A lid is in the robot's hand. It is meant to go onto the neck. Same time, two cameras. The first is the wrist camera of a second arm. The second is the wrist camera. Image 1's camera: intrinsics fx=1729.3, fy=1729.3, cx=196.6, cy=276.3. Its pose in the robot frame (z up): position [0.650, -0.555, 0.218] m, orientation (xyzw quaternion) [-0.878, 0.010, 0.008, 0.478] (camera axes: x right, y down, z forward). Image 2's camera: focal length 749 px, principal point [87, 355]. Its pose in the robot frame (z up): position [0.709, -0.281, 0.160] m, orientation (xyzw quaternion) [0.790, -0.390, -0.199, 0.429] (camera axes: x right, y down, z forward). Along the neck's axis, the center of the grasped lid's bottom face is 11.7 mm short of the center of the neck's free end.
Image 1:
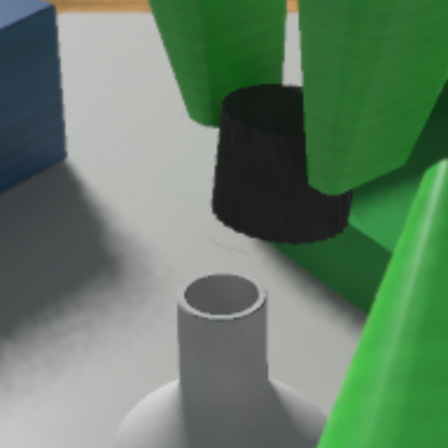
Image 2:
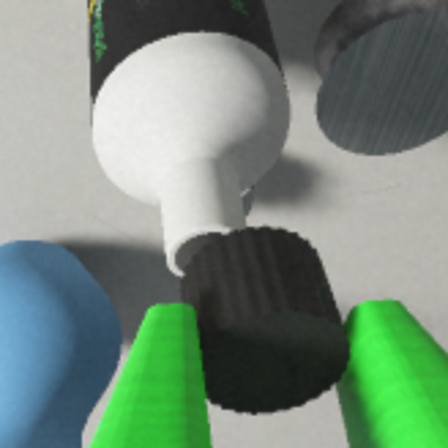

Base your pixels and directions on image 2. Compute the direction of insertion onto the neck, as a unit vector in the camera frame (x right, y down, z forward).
[-0.02, -0.83, 0.55]
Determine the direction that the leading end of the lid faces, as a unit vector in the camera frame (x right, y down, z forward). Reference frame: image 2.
[-0.02, -0.74, 0.67]
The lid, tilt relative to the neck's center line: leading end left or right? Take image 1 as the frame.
Left
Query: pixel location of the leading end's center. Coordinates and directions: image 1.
[279, 213]
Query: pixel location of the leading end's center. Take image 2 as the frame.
[250, 281]
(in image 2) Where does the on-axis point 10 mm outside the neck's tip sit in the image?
[216, 308]
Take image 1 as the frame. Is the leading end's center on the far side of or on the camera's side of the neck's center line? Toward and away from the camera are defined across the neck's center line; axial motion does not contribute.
Far side
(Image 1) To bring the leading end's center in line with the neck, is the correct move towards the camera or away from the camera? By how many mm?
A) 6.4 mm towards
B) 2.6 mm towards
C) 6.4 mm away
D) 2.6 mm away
B
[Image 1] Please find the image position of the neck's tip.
[221, 294]
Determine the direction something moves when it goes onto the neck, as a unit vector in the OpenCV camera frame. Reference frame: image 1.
[0.02, 0.84, 0.54]
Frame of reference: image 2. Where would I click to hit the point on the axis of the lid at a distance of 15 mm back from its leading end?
[270, 364]
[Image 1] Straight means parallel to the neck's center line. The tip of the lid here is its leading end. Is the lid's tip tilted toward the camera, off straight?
Yes.
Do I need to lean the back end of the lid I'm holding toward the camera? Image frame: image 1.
Yes.
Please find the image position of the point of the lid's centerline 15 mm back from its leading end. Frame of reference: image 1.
[292, 112]
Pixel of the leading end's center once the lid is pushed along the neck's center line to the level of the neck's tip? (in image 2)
[238, 219]
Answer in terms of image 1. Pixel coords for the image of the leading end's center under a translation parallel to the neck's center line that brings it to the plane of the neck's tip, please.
[279, 283]
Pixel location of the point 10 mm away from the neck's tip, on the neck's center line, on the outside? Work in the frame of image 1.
[220, 233]
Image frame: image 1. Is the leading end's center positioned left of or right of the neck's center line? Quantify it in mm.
Right, 8.2 mm
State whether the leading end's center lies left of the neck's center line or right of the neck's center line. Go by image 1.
Right
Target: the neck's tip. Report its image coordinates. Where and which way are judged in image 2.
[208, 256]
